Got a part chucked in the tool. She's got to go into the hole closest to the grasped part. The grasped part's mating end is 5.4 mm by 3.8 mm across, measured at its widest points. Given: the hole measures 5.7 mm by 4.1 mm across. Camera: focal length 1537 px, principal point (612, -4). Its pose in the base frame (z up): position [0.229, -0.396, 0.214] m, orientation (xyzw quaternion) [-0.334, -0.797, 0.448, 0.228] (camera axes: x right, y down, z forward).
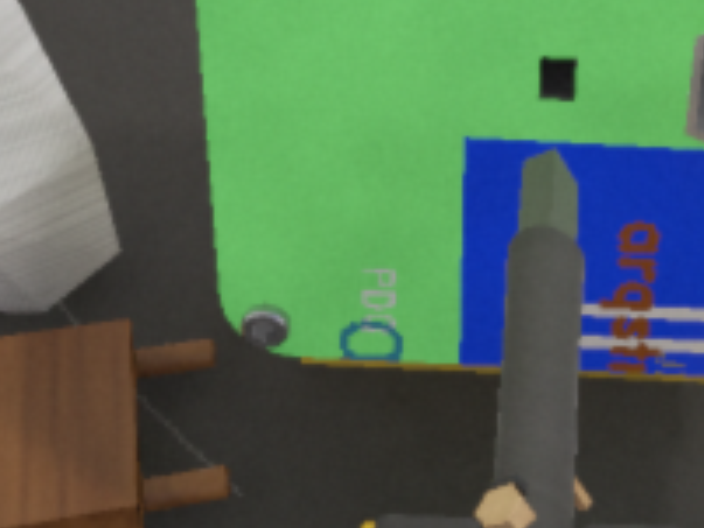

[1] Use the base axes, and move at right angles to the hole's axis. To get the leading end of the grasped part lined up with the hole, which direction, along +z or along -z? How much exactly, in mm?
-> +z, 4.2 mm
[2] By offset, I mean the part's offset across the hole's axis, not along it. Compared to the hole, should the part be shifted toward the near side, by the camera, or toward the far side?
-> Toward the near side, 4.2 mm.
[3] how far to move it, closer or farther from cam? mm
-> closer, 4.2 mm
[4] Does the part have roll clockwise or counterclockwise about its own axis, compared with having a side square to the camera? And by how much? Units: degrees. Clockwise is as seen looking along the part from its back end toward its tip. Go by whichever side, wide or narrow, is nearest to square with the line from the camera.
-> Counterclockwise, 29.3 degrees
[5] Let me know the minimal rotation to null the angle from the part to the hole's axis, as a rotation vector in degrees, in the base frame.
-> [0, 0, 0]
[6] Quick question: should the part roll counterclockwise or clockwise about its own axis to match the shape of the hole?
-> Clockwise
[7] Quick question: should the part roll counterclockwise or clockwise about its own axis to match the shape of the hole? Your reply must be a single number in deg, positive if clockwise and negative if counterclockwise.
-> +29.3
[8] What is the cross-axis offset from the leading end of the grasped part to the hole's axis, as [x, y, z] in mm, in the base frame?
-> [-0.1, 0.1, 4.2]
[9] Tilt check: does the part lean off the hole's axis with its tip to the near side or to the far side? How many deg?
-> 0.0 degrees
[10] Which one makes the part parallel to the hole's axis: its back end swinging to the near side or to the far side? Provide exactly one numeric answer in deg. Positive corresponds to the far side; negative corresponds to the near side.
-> 0.0
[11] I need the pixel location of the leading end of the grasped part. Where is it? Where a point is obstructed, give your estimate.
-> (551, 169)
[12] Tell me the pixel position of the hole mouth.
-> (557, 79)
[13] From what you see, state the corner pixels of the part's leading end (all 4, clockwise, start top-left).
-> (526, 159), (555, 147), (575, 180), (547, 191)
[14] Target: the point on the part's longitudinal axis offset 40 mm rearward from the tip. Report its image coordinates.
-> (535, 452)
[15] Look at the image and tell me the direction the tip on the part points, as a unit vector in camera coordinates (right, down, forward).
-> [0.00, -0.49, 0.87]
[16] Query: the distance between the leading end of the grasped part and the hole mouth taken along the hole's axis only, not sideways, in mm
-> 11.4 mm
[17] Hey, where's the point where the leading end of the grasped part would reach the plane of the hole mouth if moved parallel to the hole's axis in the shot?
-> (554, 110)
